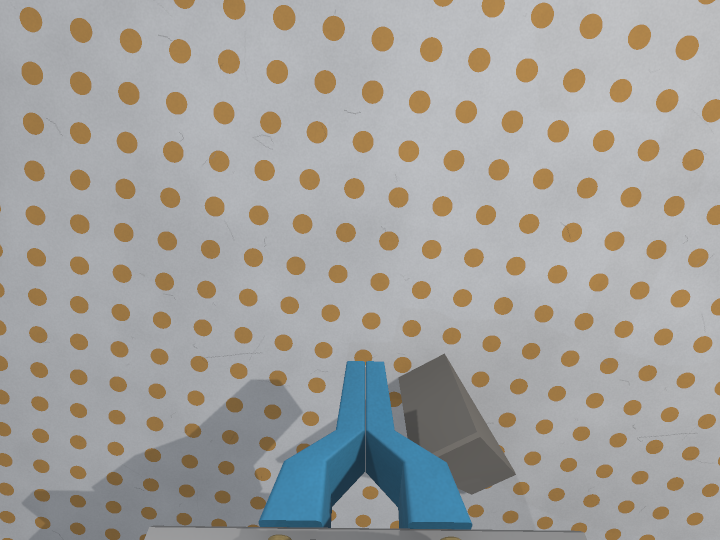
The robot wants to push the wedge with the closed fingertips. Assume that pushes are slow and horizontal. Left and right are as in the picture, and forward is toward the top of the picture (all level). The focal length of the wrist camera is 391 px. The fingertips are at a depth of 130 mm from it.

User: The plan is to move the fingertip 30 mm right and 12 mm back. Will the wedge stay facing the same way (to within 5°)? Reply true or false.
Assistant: false

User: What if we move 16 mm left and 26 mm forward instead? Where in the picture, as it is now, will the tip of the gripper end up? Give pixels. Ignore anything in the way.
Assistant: (315, 312)
